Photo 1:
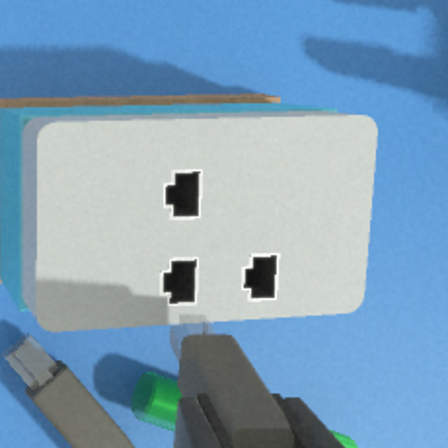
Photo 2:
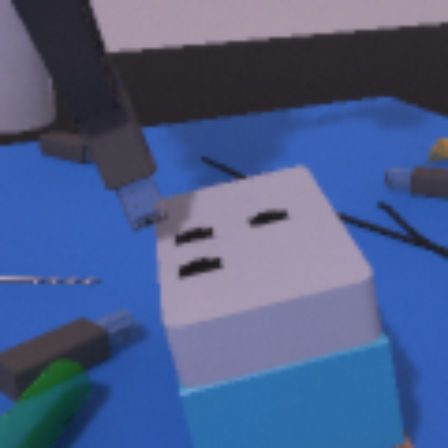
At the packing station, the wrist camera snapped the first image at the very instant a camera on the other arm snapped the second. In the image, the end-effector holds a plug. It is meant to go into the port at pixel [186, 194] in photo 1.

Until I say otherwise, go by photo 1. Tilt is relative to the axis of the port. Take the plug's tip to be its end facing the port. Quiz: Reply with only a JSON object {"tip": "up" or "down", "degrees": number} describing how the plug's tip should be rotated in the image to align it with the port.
{"tip": "down", "degrees": 8}
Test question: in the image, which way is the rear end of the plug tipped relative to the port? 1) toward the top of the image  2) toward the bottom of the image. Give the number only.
2
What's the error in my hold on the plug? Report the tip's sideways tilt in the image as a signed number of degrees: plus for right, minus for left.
8°
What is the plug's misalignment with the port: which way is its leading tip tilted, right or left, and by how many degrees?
Right, 8 degrees
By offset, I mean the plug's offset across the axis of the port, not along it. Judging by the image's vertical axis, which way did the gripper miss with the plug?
Down
